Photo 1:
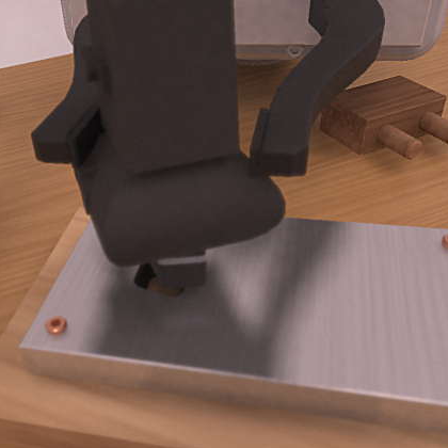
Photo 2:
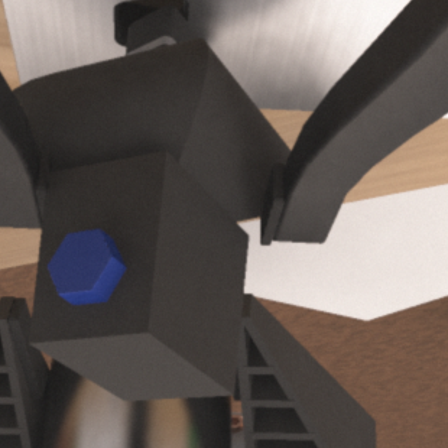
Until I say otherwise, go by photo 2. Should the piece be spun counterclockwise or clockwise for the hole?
Clockwise

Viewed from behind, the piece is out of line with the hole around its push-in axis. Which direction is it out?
Counterclockwise

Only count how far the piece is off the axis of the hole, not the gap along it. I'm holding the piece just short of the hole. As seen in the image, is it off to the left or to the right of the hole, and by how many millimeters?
To the right, 3 mm

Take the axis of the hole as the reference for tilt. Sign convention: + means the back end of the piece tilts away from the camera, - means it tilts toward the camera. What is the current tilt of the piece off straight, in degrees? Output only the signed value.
-5.3

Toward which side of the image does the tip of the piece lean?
Right

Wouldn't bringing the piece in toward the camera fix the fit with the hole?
Yes

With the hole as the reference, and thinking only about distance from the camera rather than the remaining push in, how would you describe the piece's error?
Further from the camera than the target

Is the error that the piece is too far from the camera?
Yes
